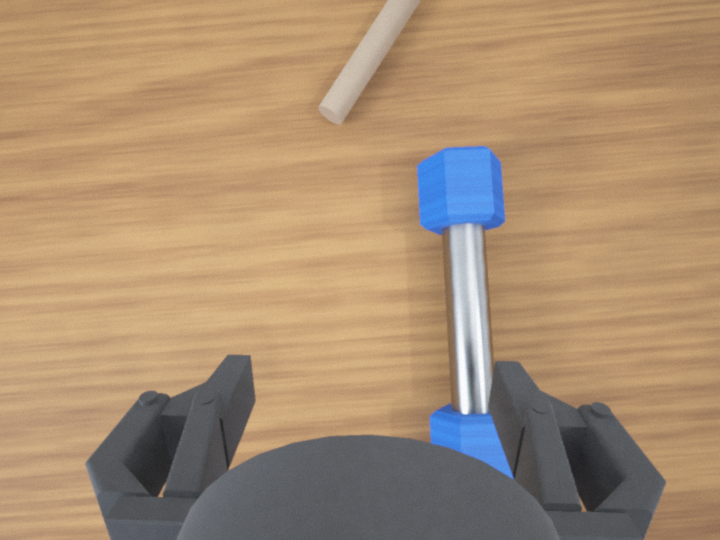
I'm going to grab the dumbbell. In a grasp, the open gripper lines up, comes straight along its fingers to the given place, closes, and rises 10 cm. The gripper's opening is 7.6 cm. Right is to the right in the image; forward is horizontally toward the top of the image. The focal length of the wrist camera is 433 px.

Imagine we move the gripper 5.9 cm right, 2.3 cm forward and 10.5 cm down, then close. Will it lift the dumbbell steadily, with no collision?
Yes.

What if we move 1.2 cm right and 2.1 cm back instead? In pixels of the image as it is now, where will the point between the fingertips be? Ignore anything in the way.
(411, 451)

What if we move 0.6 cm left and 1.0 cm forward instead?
(351, 349)
